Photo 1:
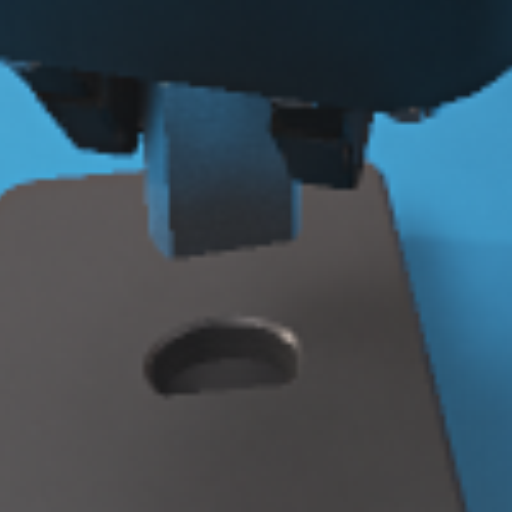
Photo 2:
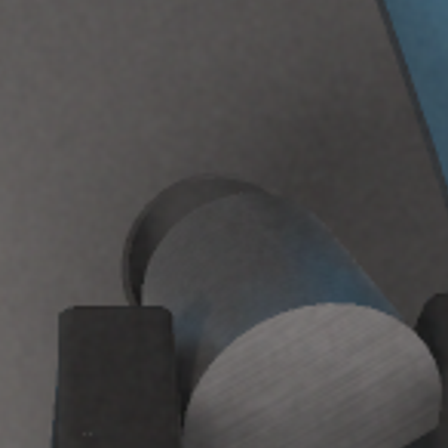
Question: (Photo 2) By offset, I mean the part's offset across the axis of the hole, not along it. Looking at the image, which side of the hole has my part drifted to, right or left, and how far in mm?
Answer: Right, 1.2 mm
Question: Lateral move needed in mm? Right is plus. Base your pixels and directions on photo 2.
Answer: -1.2 mm
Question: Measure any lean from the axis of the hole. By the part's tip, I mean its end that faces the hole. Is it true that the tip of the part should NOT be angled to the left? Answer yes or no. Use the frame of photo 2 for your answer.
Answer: yes
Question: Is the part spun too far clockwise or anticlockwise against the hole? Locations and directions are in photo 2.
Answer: anticlockwise
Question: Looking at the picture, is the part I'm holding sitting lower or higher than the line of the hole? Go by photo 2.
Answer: higher
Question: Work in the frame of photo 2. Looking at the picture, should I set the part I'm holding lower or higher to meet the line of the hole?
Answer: lower
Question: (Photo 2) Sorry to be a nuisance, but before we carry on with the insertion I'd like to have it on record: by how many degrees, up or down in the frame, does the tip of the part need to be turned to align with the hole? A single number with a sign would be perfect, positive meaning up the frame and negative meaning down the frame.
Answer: -7°
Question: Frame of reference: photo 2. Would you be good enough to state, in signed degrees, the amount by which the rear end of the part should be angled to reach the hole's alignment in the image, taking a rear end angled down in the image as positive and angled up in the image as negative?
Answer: -7°
